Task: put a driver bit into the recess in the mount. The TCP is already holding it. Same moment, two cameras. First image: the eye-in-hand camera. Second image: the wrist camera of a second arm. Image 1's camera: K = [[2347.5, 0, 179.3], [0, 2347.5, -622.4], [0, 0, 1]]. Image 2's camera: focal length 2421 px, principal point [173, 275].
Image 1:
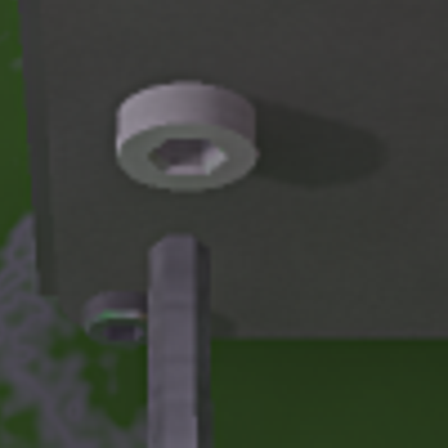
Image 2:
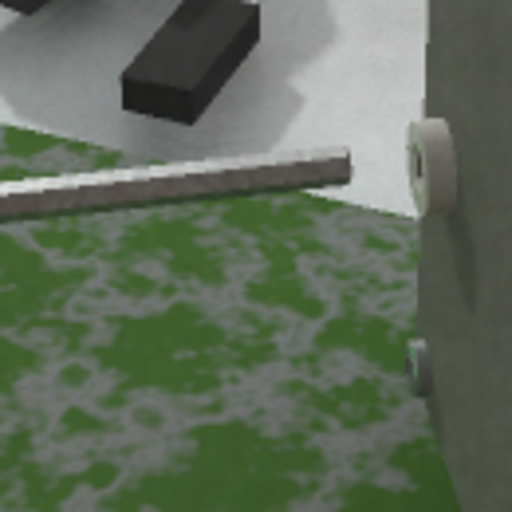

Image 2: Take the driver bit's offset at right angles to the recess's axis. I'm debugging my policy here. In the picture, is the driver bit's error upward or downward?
Upward
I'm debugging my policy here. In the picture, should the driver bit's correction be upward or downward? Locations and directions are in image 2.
Downward
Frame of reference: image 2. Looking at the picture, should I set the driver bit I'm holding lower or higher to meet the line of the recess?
lower
